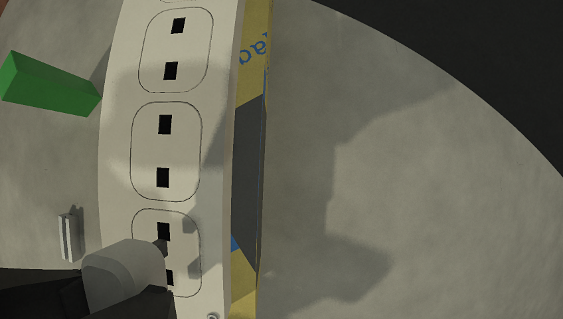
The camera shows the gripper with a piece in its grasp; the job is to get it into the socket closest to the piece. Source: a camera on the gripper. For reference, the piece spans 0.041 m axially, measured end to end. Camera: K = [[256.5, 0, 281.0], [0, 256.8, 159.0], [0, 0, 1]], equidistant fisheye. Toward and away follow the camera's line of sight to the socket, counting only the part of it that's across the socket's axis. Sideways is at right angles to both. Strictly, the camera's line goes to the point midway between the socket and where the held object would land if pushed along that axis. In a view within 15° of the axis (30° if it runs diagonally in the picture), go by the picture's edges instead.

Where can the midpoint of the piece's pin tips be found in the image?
[165, 272]

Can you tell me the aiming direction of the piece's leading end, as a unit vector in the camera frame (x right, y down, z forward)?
[0.00, 0.04, 1.00]

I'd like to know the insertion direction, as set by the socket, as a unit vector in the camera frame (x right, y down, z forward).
[-0.03, -0.02, 1.00]

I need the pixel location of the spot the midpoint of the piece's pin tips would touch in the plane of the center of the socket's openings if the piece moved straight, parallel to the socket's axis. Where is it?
[174, 263]

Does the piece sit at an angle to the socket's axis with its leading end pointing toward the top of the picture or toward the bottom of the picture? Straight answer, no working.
down

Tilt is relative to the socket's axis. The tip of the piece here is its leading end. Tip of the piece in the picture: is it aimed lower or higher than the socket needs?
lower
